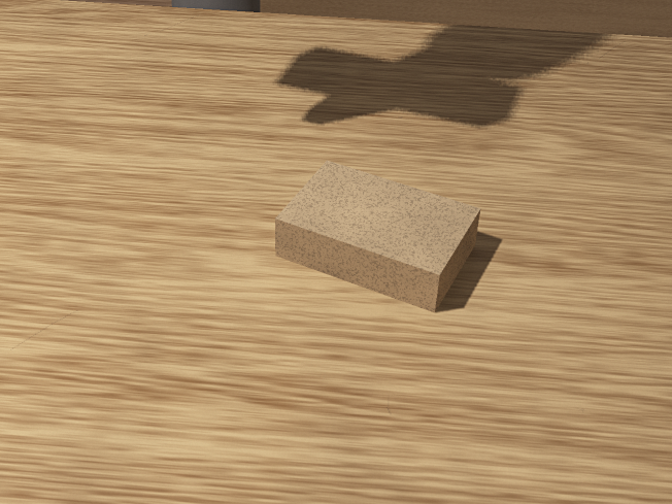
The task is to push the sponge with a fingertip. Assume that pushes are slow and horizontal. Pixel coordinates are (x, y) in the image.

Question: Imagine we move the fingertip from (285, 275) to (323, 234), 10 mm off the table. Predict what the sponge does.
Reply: It slides, and turns clockwise by about 20° (seen from above).
